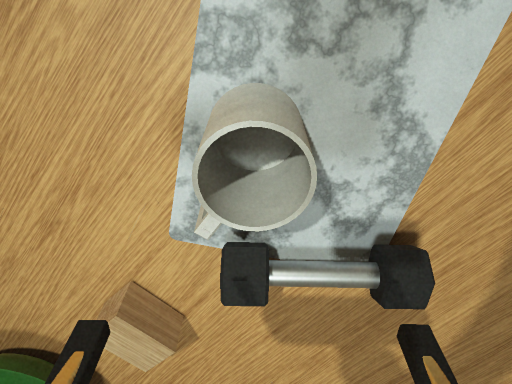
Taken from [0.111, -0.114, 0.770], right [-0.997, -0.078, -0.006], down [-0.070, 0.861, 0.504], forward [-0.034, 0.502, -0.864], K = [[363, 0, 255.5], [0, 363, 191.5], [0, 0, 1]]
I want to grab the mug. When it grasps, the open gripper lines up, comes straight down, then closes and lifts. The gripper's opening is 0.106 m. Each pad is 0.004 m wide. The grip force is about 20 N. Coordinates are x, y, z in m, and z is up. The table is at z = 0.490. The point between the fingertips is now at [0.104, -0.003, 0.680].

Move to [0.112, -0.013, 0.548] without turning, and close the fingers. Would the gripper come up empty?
No.
